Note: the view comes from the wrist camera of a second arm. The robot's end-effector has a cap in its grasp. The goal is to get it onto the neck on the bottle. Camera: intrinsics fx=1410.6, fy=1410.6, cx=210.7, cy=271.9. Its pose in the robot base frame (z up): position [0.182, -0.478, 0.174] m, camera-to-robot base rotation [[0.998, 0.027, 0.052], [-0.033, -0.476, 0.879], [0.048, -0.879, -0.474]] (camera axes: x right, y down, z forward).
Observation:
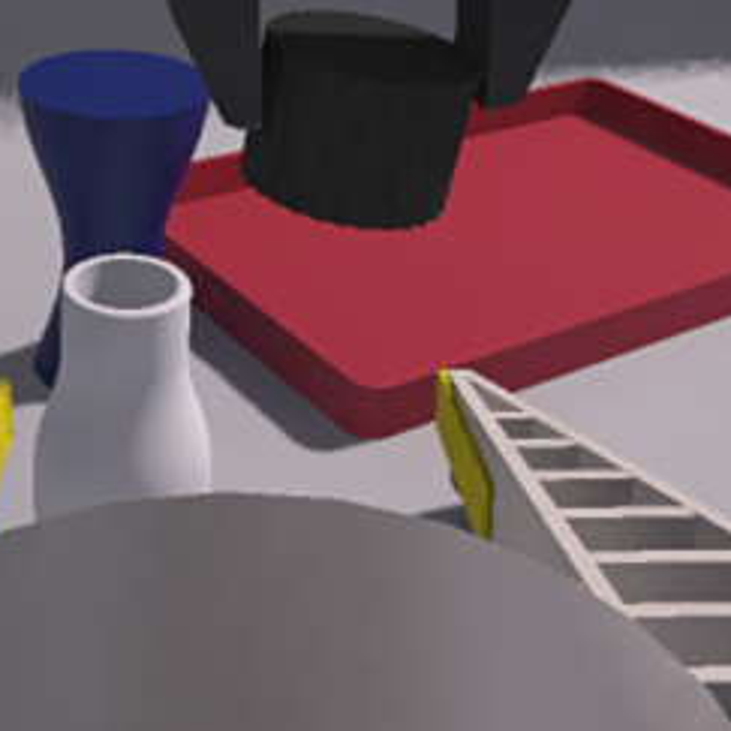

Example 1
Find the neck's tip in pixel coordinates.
(126, 283)

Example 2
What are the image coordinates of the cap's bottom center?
(342, 183)

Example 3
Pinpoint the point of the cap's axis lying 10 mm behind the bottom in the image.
(358, 113)

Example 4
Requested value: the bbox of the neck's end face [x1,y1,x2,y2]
[64, 254, 188, 314]

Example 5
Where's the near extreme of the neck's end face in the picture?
(120, 314)

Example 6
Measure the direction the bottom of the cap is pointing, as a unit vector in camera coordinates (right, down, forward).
[-0.16, 0.88, 0.45]

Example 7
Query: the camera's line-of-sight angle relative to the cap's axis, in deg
68

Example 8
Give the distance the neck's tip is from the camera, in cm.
23.0 cm

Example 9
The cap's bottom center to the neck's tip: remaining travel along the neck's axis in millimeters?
33.7 mm

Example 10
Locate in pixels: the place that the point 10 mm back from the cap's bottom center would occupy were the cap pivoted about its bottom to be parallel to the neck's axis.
(349, 113)

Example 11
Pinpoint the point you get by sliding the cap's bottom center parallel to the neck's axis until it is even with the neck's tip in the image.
(320, 396)

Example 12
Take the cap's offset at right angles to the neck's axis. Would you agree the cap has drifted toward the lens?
Yes

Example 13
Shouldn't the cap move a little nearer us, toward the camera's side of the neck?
No

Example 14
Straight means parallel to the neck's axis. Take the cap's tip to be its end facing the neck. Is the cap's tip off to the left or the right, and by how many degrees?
The left, 7°

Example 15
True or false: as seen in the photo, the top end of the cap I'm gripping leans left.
False

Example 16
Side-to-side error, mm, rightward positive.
30.7 mm

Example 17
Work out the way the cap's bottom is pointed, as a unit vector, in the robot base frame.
[-0.12, -0.01, -0.99]

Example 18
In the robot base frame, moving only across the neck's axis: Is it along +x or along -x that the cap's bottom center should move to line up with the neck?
-x

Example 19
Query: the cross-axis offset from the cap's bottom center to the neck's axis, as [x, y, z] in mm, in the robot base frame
[-28.6, 32.1, 0.0]

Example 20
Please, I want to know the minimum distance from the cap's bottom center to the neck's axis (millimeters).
43.0
